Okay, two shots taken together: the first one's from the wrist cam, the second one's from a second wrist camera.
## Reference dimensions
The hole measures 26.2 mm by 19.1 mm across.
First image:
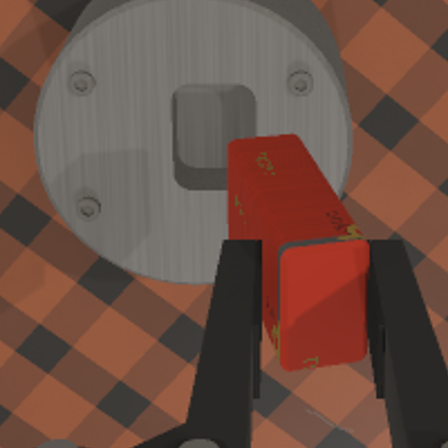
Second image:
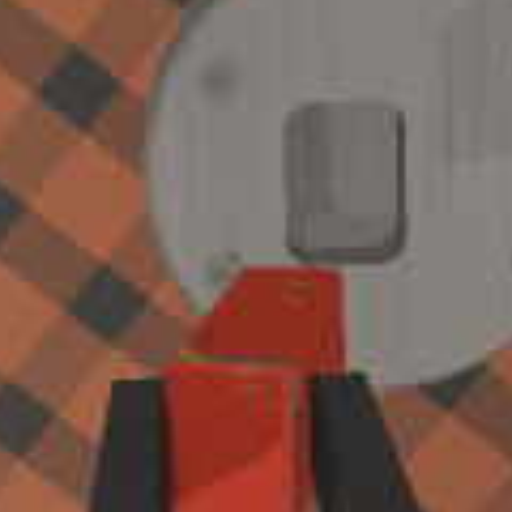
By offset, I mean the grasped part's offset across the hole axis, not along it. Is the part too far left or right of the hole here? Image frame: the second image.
left

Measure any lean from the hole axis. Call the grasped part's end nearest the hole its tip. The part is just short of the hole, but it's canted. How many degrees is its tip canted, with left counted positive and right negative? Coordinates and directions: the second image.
-14°

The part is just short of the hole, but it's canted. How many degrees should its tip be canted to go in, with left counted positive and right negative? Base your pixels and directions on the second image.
+14°

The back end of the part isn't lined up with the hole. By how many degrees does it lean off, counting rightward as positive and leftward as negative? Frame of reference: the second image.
-14°

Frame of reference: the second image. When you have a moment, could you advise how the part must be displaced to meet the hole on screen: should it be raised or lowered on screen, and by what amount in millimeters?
Raised, 11.7 mm

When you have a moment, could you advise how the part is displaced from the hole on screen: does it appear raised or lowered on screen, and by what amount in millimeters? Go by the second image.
Lowered, 11.7 mm
